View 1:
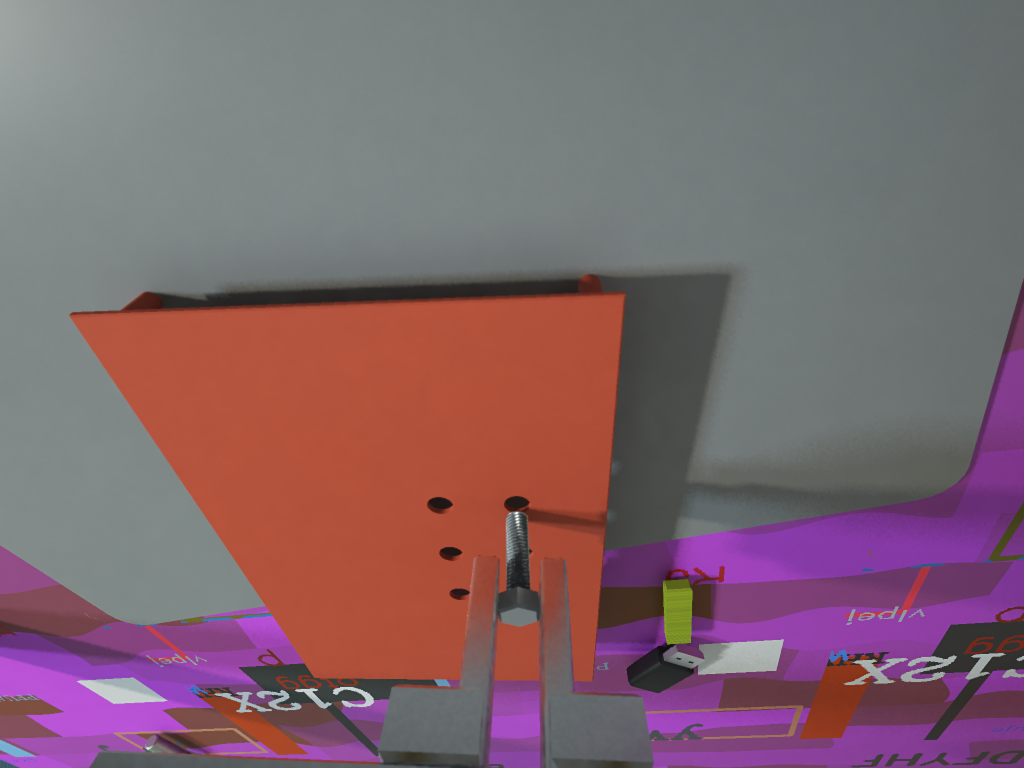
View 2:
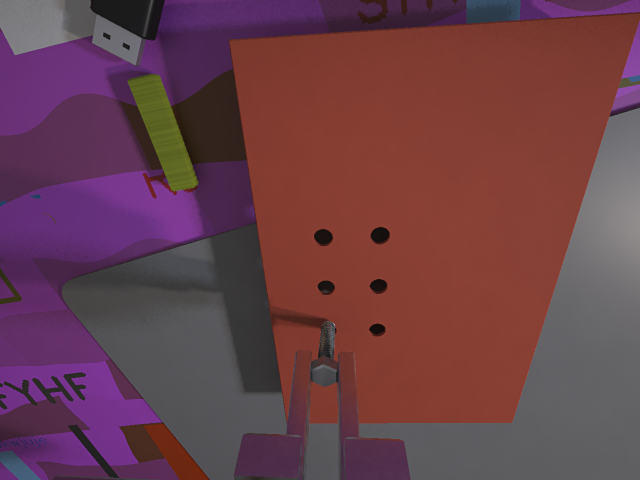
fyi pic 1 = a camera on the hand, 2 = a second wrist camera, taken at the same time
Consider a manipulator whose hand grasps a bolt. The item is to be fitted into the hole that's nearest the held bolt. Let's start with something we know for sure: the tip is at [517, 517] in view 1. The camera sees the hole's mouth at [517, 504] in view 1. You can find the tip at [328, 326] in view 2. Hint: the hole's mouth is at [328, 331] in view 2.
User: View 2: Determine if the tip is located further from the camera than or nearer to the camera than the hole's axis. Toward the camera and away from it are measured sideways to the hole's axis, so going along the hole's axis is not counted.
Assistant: nearer
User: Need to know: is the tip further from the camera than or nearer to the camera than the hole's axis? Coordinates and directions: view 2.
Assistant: nearer
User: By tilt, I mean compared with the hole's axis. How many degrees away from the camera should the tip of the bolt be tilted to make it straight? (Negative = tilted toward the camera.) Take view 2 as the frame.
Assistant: -2°
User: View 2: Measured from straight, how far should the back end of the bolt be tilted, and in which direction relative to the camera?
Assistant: 2°, away from the camera
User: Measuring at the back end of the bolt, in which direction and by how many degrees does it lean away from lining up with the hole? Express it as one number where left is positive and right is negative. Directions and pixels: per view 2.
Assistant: +2°
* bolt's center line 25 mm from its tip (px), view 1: [518, 607]
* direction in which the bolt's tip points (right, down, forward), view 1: [-0.01, -0.64, 0.76]
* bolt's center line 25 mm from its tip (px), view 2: [324, 372]
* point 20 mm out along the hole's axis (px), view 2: [327, 367]
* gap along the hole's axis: 1 mm
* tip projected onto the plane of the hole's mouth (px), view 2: [328, 324]
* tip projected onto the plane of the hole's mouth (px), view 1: [517, 513]
